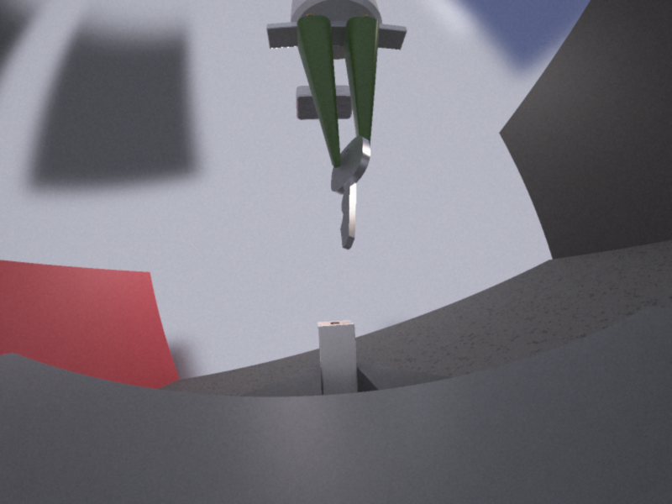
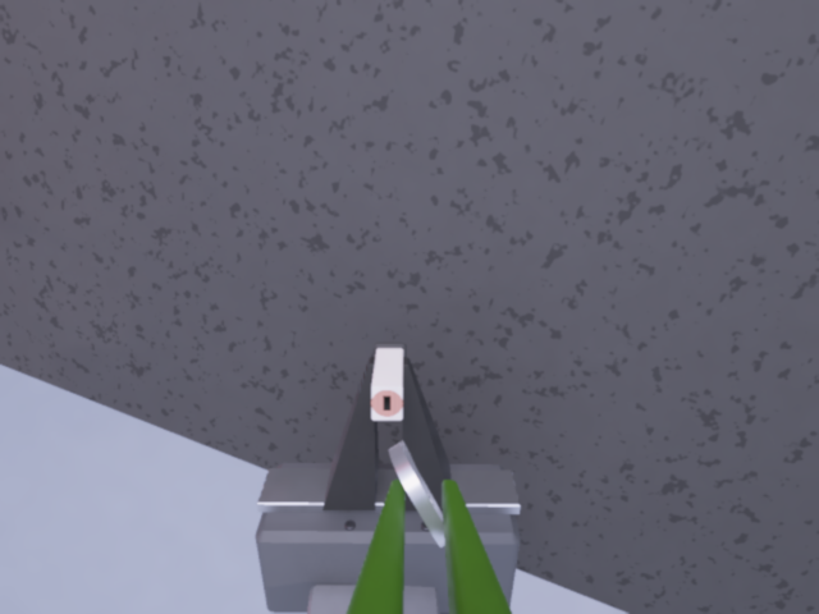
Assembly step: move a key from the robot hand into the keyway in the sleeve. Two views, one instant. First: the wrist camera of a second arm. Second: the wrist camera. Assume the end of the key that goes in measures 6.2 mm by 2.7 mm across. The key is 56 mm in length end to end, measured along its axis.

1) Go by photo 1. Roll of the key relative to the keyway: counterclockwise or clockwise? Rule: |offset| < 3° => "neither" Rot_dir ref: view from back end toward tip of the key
counterclockwise
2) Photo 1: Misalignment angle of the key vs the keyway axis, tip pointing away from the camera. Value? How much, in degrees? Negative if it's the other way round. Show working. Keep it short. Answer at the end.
If it were straight, the key would be seen about 100° from end-on
It's seen about 121° from end-on
Its back end leans 121 - 100 = 21° away from the camera, so its tip points towards the camera
So: -21
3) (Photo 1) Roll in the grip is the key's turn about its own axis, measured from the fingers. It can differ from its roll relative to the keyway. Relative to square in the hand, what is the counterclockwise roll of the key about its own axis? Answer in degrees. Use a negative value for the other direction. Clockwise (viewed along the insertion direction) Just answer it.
30
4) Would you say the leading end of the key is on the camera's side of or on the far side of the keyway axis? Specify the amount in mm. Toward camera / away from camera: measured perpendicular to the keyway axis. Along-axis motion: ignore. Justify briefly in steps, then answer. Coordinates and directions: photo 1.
Photo 1: tip at (346, 247), keyway at (335, 323)
Photo 2: tip at (400, 444), keyway at (387, 403)
Let g be the gap along the axis, d the offset away from photo 1's camera, and s the offset to the right in photo 1
s ≈ 5.8 mm
In photo 1 it looks 26.3 mm out along the axis: 1.0 g + 0.09 d = 26.3
In photo 2 it looks 13.5 mm out along the axis: 0.54 g - 0.84 d + 0.01 s = 13.5
Solving: g = 26.2 mm, d = 0.9 mm
So: 0.9 mm to the far side
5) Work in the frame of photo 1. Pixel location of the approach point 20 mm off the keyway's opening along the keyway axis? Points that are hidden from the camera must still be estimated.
(331, 266)
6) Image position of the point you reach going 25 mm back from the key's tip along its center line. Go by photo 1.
(348, 195)
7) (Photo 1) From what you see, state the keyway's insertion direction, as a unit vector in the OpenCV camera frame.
[0.06, 0.99, -0.16]
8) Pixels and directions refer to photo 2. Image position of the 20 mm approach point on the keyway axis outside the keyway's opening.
(384, 434)
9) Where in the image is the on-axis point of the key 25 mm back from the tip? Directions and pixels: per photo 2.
(410, 469)
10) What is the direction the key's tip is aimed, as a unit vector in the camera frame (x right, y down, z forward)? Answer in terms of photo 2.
[-0.14, -0.04, 0.99]
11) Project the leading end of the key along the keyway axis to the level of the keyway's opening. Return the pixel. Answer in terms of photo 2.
(402, 402)
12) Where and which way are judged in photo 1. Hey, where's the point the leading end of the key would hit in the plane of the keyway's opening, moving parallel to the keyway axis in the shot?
(351, 321)
